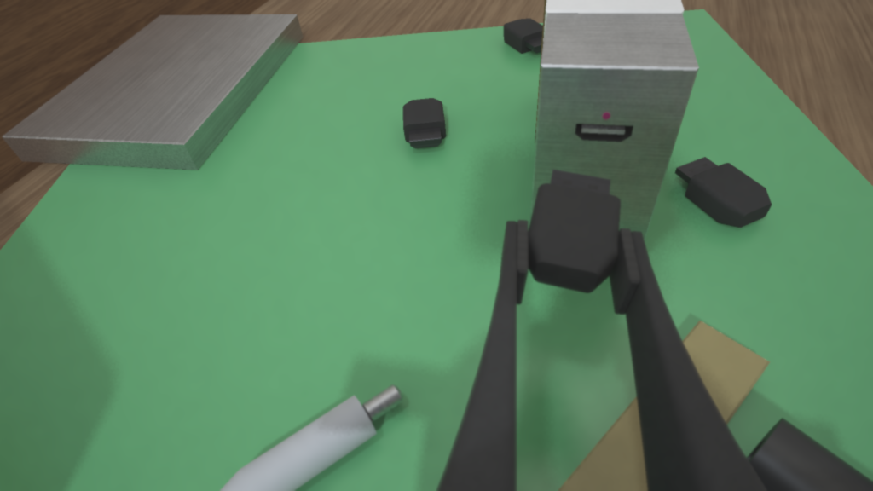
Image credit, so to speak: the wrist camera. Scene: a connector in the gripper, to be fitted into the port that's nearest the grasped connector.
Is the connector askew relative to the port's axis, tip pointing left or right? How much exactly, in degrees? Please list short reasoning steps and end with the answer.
Tip at (579, 180)
30 mm back along its center line: (566, 270)
If it were straight, that would be at (578, 271)
The difference has a component of 12.3 px left
At about 4.91 px/mm, that's 12.3 / 4.91 = 2.5 mm
Its tail end leans asin(2.5 / 30) = 5° that way, so its tip points right
Final answer: right, 5°

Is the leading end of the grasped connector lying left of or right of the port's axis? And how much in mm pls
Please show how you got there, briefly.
Tip at (579, 180), port at (603, 132)
Gap along the axis ≈ 19.0 mm
Pushed straight in, it lands at (580, 136)
Its miss has a component of 22.9 px left
Scale that way ≈ 3.84 px/mm
Offset = 22.9 / 3.84 = 6.0 mm
Final answer: left, 6.0 mm

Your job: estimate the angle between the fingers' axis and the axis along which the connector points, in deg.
9°

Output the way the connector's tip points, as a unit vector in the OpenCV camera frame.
[0.27, -0.71, 0.65]

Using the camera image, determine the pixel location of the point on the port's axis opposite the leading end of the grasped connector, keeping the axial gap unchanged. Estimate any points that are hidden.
(604, 177)
